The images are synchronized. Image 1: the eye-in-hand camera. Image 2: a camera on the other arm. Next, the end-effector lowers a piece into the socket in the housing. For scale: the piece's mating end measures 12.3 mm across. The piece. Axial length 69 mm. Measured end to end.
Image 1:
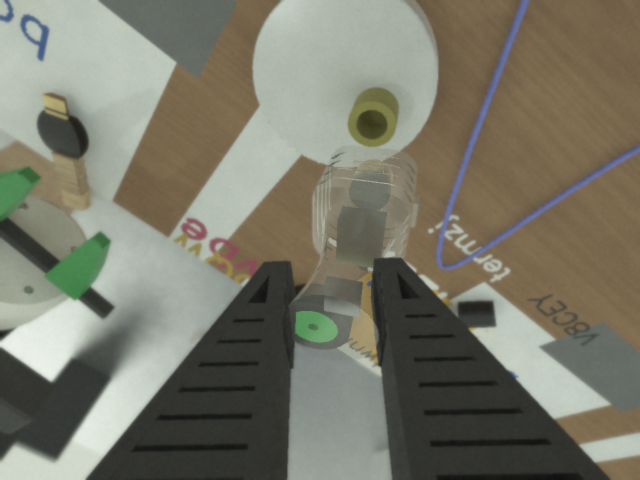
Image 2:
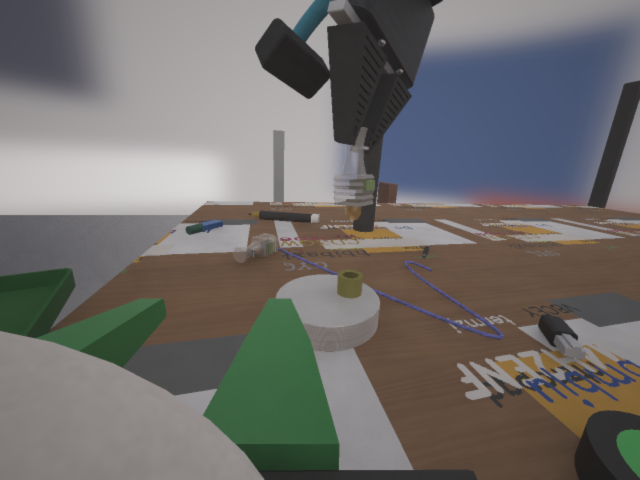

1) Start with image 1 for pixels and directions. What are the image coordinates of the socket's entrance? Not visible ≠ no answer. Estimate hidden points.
x=371, y=125
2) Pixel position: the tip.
x=375, y=170
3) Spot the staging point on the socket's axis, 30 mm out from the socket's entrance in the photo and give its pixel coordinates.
x=361, y=160
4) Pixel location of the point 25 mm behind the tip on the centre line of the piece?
x=364, y=210
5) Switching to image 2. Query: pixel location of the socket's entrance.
x=350, y=274
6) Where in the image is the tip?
x=353, y=219
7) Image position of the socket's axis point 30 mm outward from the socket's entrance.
x=353, y=239
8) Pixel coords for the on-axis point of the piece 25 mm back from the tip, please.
x=353, y=187
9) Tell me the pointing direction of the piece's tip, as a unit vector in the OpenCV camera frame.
[0.01, 0.97, 0.24]
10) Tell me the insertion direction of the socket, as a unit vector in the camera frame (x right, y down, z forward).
[-0.05, 0.97, 0.25]
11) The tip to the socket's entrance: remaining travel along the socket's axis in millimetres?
45.0 mm
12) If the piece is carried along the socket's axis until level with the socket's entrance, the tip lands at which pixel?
x=349, y=270
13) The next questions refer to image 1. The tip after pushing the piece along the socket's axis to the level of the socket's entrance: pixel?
x=388, y=114
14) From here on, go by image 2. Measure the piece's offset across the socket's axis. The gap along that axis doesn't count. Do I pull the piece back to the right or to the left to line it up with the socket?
right
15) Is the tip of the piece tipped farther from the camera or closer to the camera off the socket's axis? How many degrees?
1 deg closer
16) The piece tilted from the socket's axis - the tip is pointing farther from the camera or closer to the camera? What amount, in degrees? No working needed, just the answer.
1 deg closer
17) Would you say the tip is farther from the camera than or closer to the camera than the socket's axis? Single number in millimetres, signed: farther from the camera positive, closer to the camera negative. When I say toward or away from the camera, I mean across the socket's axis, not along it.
+8.6
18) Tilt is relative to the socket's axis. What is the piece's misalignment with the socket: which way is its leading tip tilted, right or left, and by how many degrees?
Right, 3 degrees
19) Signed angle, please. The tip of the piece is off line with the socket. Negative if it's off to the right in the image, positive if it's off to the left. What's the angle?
-3°
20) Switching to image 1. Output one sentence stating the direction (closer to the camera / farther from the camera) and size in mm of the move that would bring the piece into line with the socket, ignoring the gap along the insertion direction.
Move it 6.4 mm farther from the camera.
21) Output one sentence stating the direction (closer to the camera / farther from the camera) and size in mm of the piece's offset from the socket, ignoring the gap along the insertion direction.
The piece is 6.4 mm closer to the camera.
